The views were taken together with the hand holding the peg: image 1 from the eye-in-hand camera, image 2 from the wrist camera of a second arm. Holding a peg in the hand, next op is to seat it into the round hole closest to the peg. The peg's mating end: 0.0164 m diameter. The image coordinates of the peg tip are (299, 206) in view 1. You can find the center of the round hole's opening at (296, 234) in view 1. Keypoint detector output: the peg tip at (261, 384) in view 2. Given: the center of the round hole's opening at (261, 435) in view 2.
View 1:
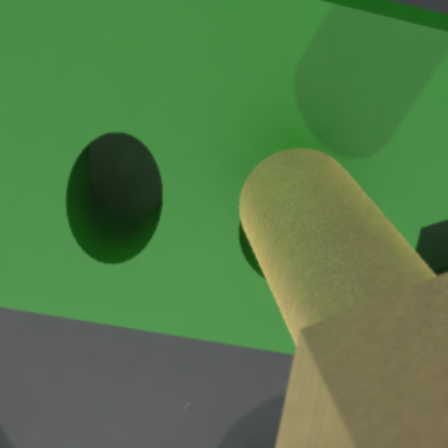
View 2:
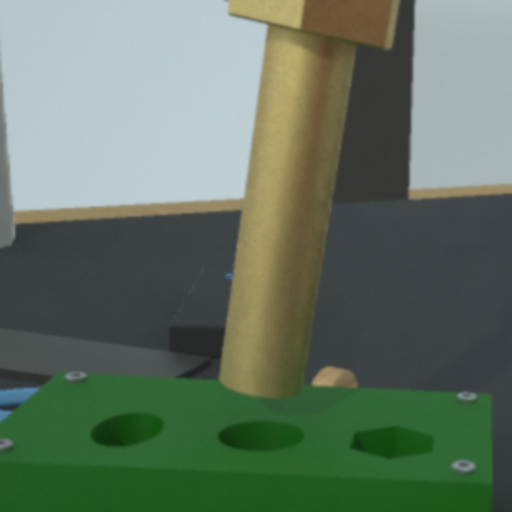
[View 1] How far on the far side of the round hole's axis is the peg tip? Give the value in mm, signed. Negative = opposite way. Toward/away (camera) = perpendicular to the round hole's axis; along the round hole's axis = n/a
-6.8

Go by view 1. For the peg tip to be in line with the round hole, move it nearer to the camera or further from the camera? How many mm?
6.8 mm further

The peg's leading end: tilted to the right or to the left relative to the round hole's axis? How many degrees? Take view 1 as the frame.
8° left

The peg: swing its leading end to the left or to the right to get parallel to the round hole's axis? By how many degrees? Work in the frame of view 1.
8° right

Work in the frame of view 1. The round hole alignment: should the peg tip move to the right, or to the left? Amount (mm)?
0.7 mm left
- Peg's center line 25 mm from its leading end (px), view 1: (336, 265)
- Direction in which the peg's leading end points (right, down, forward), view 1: [-0.31, -0.40, 0.86]
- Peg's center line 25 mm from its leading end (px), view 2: (278, 263)
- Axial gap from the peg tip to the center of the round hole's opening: 8.5 mm
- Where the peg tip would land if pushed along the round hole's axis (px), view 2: (261, 423)
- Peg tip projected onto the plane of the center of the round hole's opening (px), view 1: (297, 189)

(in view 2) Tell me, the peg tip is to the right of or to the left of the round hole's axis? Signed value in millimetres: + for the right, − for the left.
0.0

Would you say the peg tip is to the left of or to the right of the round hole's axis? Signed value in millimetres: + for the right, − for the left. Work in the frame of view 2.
0.0
